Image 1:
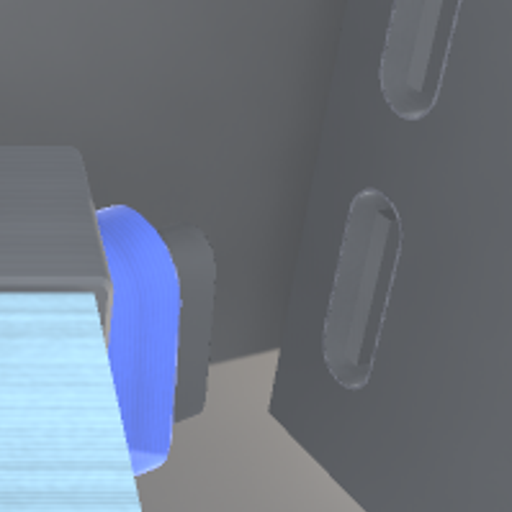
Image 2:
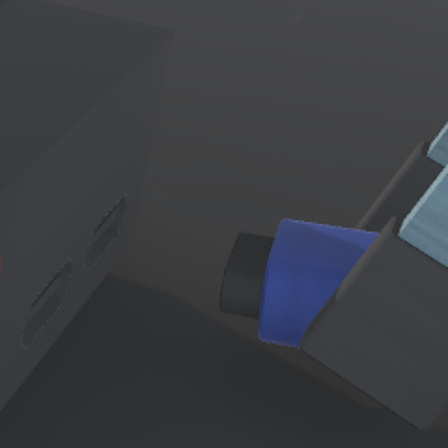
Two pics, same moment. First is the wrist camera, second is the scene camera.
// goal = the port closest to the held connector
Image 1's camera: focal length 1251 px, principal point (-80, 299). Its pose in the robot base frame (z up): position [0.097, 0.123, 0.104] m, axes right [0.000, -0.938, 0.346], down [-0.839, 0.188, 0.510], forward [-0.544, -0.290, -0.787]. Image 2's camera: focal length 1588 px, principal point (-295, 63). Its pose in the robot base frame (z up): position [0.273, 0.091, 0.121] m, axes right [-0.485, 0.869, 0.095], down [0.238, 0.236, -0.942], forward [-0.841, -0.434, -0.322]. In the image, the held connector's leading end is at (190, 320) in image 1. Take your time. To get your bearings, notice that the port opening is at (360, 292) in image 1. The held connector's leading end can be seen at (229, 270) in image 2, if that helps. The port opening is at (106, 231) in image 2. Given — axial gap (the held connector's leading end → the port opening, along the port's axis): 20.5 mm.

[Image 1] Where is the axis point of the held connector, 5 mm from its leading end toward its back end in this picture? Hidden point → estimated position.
(148, 336)

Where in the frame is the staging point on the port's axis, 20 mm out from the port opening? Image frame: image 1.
(193, 329)

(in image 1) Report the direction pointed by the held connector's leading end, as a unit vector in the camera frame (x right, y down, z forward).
[0.90, -0.30, 0.33]

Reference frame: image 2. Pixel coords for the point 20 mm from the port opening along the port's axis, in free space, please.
(228, 266)

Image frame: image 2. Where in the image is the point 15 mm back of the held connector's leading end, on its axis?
(329, 287)

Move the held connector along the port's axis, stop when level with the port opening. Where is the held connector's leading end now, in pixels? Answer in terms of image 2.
(104, 234)

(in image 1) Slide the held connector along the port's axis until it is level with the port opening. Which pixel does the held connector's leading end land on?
(361, 283)

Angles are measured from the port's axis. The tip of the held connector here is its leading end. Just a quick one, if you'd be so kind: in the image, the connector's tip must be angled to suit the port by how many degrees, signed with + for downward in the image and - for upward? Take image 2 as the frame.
-7°

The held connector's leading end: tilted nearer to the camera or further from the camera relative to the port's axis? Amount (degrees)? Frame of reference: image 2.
nearer, 1 degree

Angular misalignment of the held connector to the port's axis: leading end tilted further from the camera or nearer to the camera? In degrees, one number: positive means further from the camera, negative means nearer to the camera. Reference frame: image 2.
-1

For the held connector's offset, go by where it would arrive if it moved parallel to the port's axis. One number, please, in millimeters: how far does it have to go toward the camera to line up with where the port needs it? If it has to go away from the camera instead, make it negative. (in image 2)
-1.0 mm
